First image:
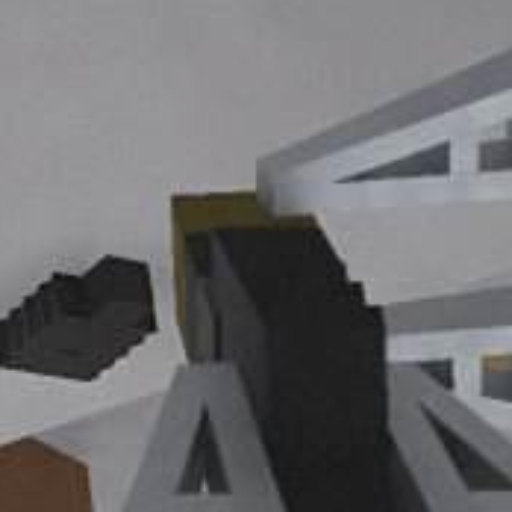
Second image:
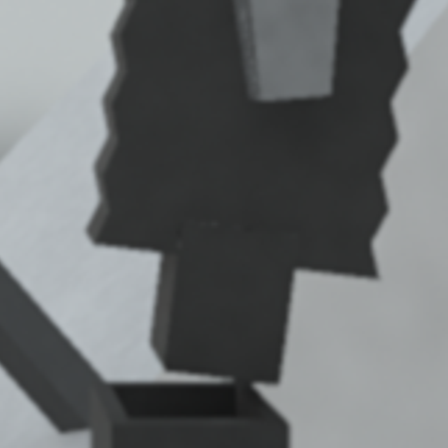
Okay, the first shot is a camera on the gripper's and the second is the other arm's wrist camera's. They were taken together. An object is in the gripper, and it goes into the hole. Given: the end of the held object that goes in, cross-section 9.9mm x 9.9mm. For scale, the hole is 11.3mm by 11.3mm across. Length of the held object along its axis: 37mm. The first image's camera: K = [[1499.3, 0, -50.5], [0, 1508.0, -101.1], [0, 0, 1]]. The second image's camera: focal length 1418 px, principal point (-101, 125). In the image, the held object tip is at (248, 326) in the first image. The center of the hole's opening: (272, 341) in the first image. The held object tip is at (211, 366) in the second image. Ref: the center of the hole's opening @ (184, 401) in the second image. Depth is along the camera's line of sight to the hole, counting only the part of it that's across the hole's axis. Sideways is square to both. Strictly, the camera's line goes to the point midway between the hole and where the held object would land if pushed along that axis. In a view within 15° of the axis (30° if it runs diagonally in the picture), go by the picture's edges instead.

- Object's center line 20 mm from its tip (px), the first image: (286, 399)
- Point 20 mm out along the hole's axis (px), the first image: (313, 443)
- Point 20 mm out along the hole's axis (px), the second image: (186, 171)
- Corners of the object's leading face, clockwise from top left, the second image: (151, 348), (254, 361), (276, 386), (165, 372)
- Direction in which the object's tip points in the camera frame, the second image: [-0.12, 0.99, 0.06]
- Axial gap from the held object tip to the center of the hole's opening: 2.5 mm
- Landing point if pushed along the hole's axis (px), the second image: (211, 394)
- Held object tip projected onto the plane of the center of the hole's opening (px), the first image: (244, 315)
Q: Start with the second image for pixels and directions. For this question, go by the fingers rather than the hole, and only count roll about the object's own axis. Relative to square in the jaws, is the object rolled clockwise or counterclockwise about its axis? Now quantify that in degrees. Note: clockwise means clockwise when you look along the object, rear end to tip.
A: 0°
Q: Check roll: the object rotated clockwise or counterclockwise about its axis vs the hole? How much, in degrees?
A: 2° clockwise
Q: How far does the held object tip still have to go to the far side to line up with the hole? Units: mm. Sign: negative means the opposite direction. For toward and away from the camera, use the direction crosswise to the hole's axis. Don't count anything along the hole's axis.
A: -3.2
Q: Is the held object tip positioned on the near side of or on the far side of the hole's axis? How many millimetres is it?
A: 3.2 mm to the far side
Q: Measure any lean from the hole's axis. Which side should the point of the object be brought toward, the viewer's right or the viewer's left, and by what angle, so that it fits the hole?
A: The viewer's right, 7°
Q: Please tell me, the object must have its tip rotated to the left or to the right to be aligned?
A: To the right.
